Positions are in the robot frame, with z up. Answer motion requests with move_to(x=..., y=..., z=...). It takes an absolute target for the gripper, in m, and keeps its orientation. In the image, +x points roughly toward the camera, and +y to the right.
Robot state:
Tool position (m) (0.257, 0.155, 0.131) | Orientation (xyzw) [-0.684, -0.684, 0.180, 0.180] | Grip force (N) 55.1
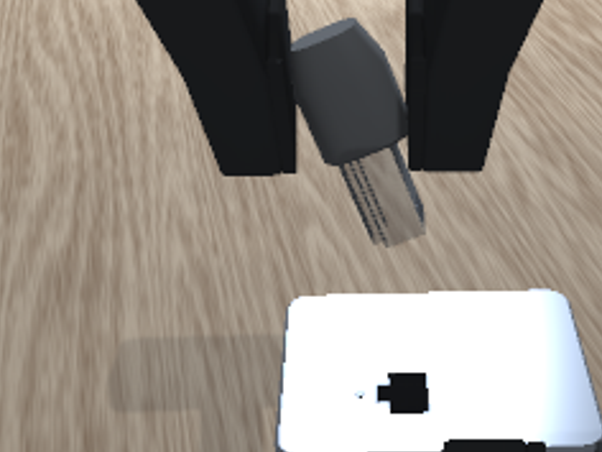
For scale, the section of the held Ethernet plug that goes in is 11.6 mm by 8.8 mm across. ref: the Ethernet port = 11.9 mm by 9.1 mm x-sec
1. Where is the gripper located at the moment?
(0.257, 0.155, 0.131)

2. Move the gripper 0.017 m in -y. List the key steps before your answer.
Now at (0.257, 0.155, 0.131)
Move by (0.000, -0.017, 0.000)
x: 0.257 + 0.000 = 0.257
y: 0.155 - 0.017 = 0.138
z: 0.131 + 0.000 = 0.131
So: move_to(x=0.257, y=0.138, z=0.131)

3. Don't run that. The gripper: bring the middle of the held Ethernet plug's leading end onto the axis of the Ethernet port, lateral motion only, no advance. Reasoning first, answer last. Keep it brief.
Now at (0.257, 0.155, 0.131)
Move by (0.001, 0.000, 0.000)
x: 0.257 + 0.001 = 0.258
y: 0.155 + 0.000 = 0.155
z: 0.131 + 0.000 = 0.131
So: move_to(x=0.258, y=0.155, z=0.131)
